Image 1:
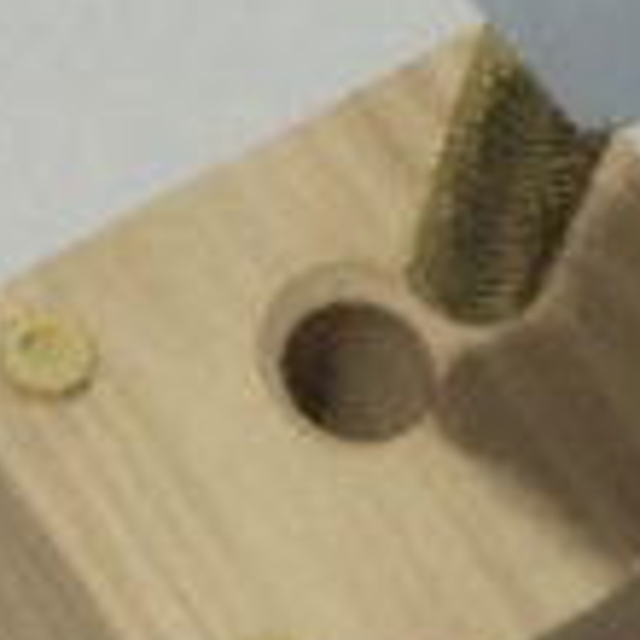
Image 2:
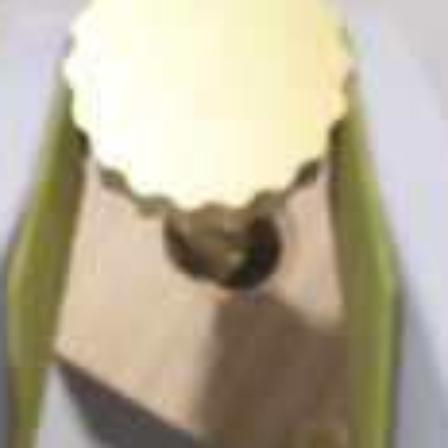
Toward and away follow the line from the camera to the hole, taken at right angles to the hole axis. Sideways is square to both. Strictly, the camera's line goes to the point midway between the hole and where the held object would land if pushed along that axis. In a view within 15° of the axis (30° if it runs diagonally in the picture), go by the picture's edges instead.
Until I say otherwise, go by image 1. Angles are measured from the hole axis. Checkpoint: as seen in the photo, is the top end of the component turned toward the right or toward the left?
left

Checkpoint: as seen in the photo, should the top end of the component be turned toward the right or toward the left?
right

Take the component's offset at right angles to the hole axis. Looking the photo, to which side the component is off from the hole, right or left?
Right

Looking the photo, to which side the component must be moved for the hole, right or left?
Left

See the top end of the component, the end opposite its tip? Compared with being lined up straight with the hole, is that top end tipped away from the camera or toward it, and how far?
Away from the camera, 3.8 degrees.

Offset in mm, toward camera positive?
2 mm
